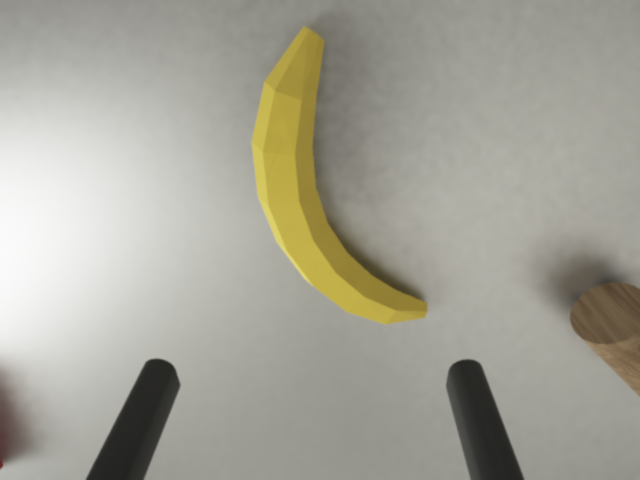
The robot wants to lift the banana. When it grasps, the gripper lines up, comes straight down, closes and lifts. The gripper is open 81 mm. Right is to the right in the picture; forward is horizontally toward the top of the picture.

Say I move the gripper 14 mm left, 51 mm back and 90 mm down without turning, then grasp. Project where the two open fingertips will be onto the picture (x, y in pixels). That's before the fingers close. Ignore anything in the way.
[222, 307] and [368, 306]

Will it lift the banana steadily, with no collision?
No.
